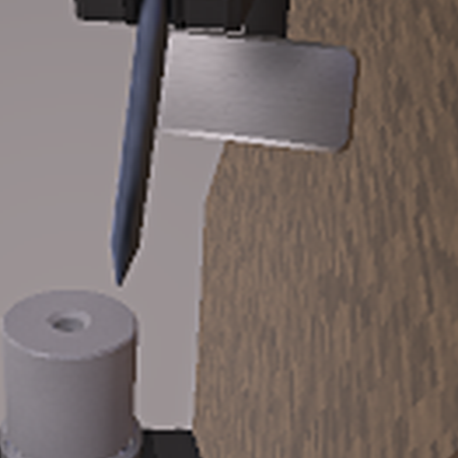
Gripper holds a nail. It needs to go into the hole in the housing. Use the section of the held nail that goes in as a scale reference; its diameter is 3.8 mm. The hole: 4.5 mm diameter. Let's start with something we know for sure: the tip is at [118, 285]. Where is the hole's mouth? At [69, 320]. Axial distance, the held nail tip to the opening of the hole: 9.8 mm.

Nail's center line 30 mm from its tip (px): [150, 49]
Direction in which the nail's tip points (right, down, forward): [-0.11, 0.88, 0.46]
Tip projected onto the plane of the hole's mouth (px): [116, 351]
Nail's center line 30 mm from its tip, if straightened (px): [124, 50]
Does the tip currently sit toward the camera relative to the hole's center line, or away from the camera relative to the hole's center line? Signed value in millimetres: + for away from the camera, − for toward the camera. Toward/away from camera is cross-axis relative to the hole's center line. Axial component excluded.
-8.2
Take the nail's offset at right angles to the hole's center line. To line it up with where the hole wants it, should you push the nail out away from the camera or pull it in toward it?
Push out
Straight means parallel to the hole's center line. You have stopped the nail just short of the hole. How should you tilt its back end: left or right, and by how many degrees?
Left, 6°
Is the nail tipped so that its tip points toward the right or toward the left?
Its tip points toward the left.
